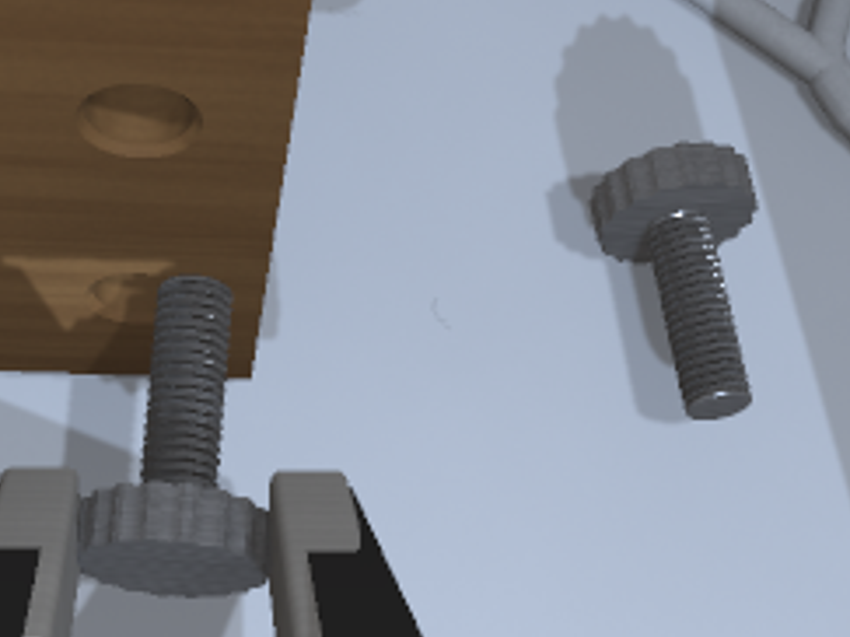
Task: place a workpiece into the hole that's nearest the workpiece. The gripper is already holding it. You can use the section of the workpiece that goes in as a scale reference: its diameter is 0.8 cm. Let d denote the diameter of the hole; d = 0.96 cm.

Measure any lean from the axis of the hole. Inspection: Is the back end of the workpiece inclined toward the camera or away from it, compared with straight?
The back end is inclined 2° away from the camera.
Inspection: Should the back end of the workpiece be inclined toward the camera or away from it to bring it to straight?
The back end should be inclined 2° toward the camera.
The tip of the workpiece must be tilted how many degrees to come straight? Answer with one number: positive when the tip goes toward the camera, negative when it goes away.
-2°
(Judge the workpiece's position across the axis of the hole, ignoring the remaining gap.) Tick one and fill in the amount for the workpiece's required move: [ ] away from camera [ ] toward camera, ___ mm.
Away from camera, 5.5 mm
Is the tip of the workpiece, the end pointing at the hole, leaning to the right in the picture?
Yes
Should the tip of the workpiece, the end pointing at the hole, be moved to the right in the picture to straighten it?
No
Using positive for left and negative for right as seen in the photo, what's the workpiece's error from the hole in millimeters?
-6.0 mm
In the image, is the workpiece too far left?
No
